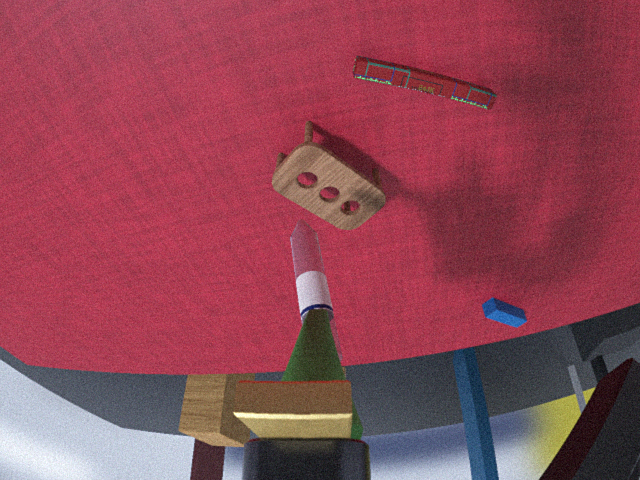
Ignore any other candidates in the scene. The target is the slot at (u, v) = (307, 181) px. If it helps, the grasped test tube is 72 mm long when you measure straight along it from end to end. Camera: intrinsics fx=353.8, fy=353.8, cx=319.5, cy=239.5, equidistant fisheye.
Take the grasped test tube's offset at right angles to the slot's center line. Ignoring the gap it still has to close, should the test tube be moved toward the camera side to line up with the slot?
No
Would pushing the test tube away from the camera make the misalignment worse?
No
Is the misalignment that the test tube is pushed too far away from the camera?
No
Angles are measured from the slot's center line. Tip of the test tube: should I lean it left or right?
Right.
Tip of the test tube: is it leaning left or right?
Left.
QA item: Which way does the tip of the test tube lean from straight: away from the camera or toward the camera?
The tip leans 2° away from the camera.
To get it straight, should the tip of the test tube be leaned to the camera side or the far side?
Lean it 2° to the camera side.
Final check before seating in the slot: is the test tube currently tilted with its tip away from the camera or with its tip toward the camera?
It is tilted with its tip 2° away from the camera.
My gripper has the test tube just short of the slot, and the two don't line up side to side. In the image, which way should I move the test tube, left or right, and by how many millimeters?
Right, 2 mm
